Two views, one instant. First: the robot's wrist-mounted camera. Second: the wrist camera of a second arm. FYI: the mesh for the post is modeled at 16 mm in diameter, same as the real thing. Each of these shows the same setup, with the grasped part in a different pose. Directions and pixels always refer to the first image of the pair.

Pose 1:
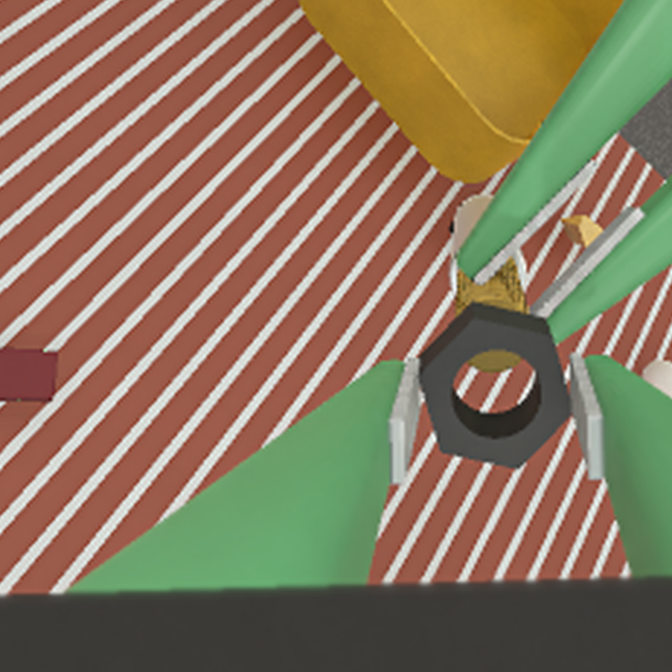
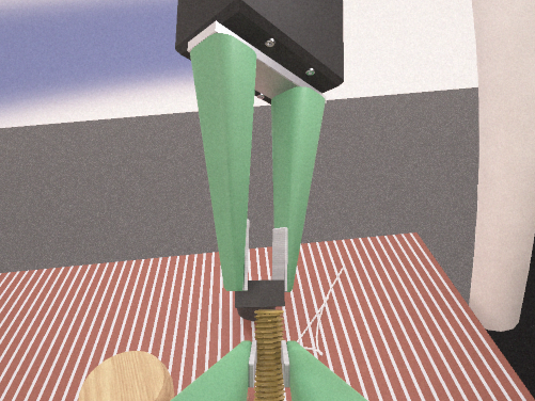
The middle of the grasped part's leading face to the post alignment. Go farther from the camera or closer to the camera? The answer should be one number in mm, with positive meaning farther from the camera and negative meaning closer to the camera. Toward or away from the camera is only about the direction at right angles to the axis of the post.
-6.7
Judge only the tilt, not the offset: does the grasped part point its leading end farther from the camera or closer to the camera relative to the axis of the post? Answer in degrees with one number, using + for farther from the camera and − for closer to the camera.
-1
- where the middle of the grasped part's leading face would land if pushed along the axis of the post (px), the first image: (492,368)
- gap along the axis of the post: 1.8 mm

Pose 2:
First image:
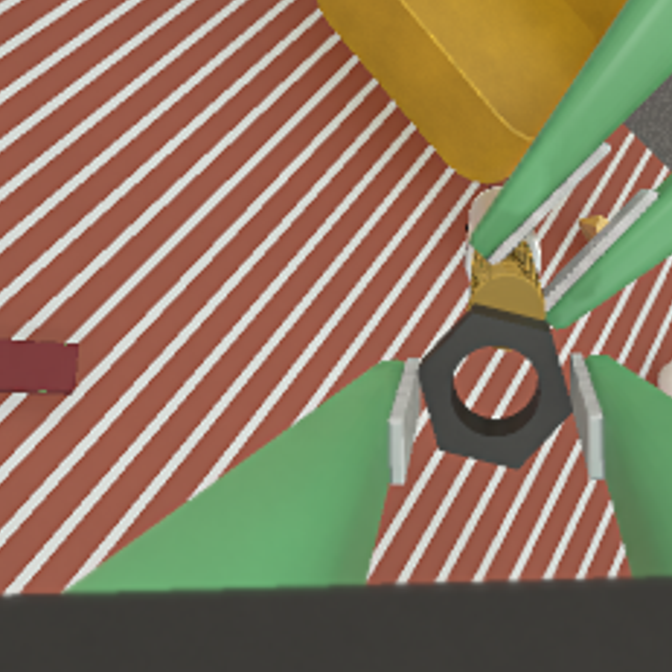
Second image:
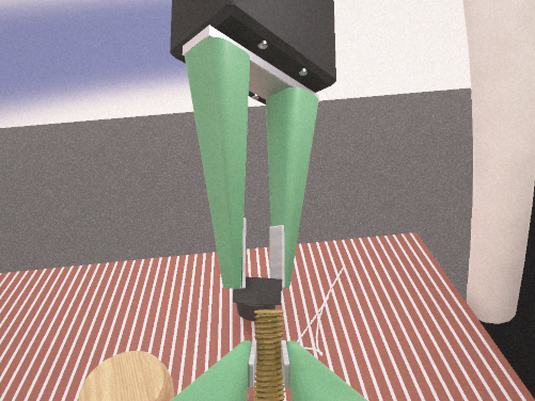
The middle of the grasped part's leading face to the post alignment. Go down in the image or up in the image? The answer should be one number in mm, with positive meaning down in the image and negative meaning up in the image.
-11.7
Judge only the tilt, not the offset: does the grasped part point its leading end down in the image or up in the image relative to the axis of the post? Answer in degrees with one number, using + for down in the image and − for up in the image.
5
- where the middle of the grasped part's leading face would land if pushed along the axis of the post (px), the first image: (495,370)
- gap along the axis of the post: 3.7 mm

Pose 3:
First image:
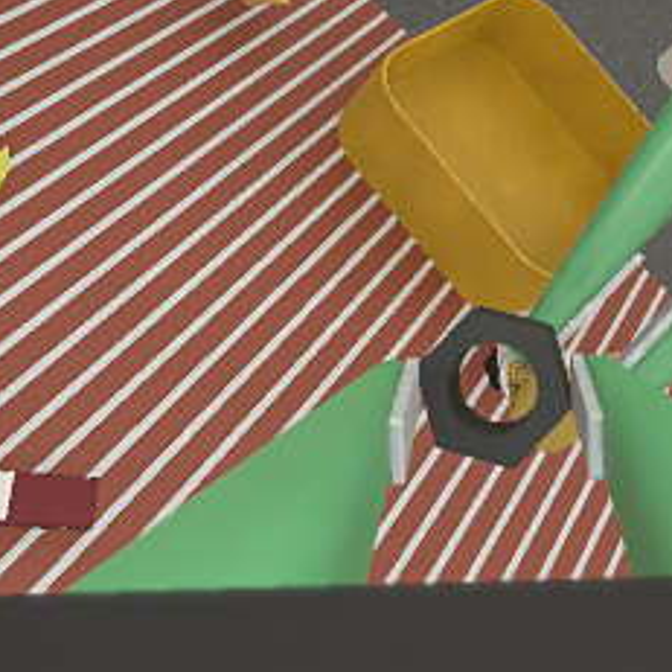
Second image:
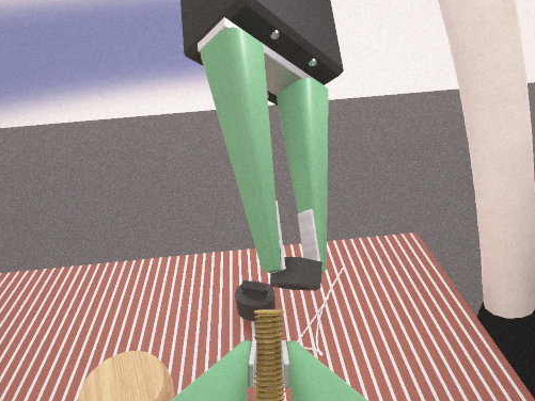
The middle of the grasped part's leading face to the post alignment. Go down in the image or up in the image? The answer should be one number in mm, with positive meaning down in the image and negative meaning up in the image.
8.7
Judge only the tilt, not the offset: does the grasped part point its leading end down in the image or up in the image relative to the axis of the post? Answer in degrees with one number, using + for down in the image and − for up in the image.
0
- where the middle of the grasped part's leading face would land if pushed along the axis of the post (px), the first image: (500,371)
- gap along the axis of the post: 11.9 mm

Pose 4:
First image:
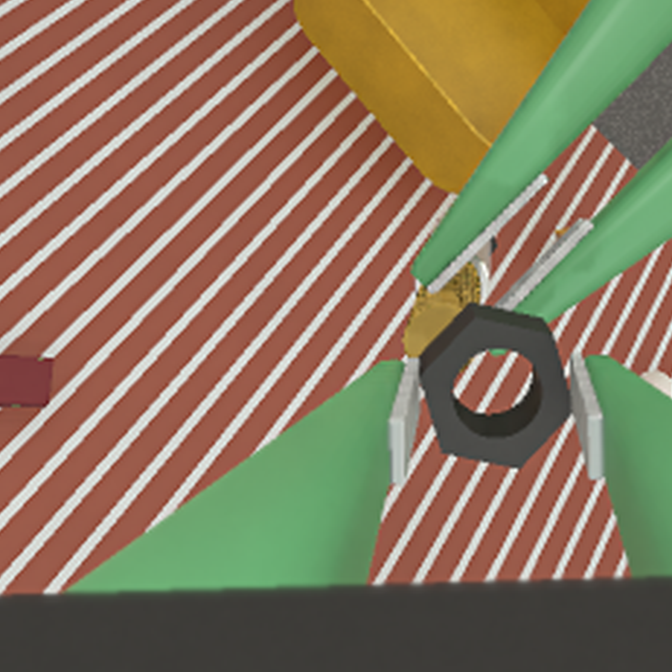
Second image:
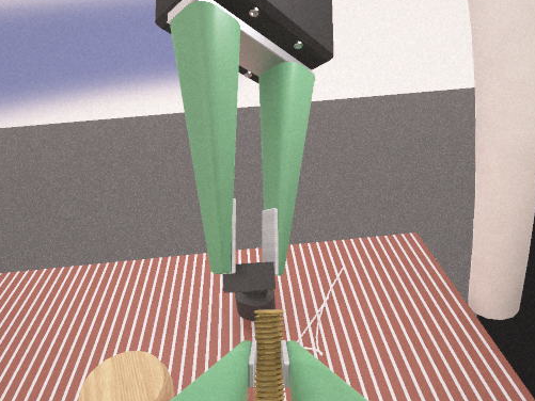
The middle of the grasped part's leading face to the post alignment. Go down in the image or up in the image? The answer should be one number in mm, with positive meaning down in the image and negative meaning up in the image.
-3.5
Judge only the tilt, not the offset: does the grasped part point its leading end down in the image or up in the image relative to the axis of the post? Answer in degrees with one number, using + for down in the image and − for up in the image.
0
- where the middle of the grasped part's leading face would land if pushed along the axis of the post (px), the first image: (490,358)
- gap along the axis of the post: 10.4 mm

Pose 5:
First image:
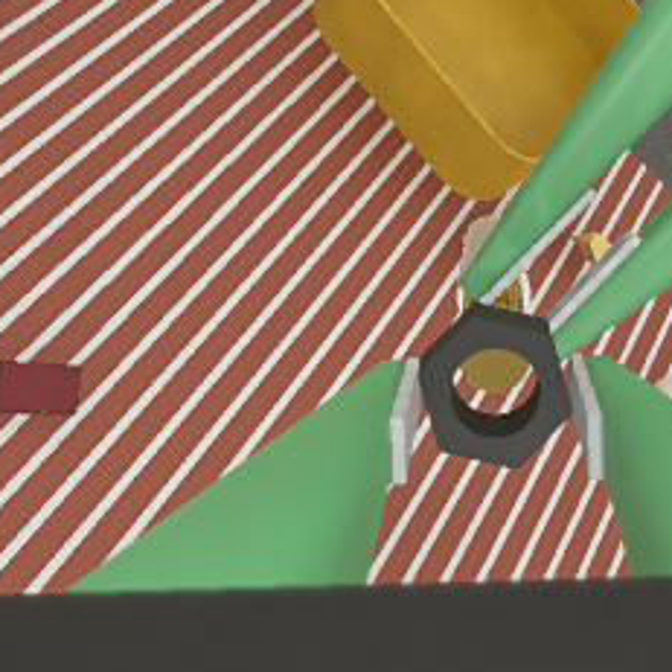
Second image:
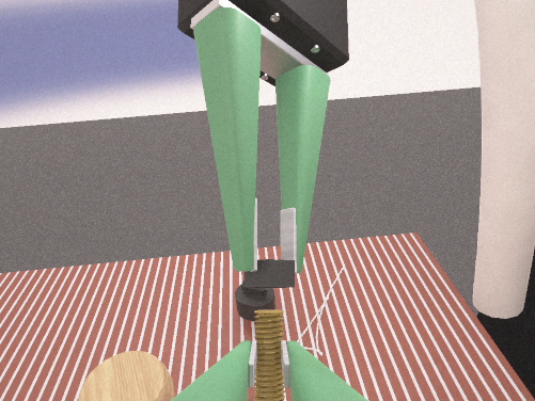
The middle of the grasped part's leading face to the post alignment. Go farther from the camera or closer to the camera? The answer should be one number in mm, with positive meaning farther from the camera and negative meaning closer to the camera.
0.0
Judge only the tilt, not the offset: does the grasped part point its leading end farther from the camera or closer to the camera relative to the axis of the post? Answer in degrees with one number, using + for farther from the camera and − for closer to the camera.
0
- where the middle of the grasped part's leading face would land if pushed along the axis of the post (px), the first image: (494,356)
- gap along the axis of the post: 11.8 mm
